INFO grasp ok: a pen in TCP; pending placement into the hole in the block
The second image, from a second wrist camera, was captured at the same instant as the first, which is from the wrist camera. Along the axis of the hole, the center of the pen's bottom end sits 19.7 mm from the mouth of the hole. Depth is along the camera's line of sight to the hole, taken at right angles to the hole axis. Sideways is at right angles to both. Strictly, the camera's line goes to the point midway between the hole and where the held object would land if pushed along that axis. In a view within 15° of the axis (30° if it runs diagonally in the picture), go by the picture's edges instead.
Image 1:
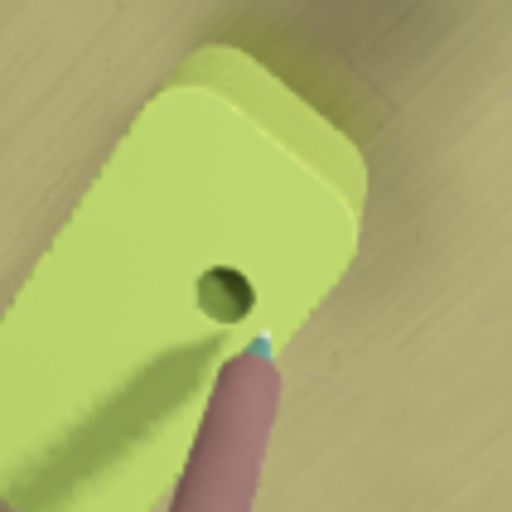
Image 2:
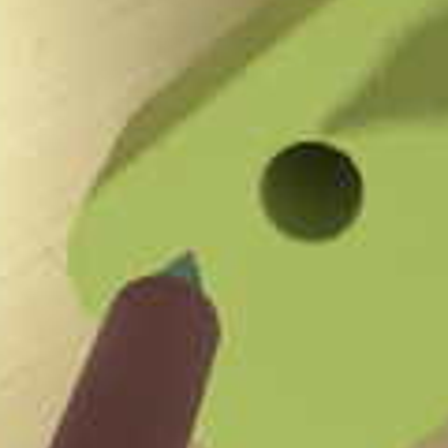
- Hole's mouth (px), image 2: [312, 192]
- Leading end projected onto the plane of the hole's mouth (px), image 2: [213, 189]

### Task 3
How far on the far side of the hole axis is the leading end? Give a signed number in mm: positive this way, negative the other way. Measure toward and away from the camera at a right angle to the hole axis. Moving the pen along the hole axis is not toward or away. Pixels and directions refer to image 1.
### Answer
-5.1

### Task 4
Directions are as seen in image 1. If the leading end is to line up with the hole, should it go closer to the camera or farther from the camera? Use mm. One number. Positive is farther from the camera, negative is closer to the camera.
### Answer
5.1
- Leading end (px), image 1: [265, 333]
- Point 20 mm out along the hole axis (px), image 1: [204, 343]
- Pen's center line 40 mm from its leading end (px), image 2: [126, 430]
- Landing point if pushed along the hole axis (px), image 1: [279, 287]
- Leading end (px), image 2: [189, 255]
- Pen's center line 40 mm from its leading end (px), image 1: [228, 453]
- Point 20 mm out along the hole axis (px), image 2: [296, 259]
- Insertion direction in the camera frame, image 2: [0.01, -0.46, 0.89]
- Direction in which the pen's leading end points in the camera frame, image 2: [0.01, -0.46, 0.89]
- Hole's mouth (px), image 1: [223, 296]
